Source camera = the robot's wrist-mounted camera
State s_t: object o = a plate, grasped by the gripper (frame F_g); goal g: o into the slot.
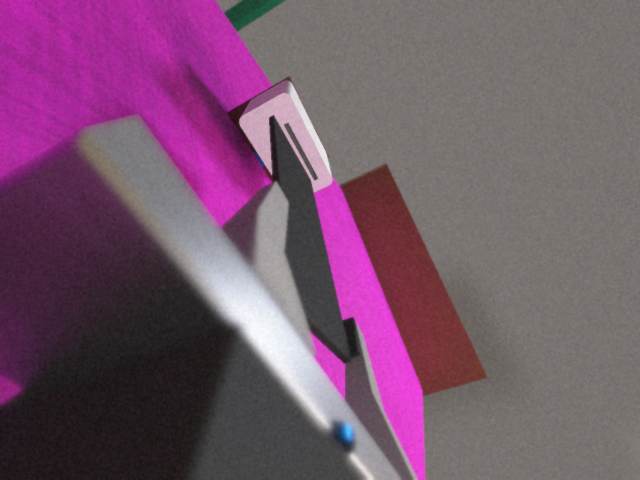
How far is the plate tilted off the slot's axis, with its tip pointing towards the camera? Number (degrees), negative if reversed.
8
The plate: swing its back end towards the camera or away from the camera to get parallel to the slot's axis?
towards
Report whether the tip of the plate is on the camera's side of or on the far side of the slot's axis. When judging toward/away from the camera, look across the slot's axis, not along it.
camera's side
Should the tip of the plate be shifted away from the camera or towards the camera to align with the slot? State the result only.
away
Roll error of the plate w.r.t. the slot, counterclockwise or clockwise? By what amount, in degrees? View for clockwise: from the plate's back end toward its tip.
clockwise, 1 degree
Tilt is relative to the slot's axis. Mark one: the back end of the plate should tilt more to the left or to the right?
left
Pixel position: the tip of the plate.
(291, 151)
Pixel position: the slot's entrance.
(302, 153)
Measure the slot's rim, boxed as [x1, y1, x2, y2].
[283, 122, 318, 180]
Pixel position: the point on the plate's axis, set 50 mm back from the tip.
(303, 221)
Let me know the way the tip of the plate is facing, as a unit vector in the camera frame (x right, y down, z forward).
[-0.15, -0.69, 0.71]
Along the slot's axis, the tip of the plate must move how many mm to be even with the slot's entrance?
31.5 mm
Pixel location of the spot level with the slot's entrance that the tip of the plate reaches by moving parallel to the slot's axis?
(292, 131)
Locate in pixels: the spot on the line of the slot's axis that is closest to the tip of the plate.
(303, 176)
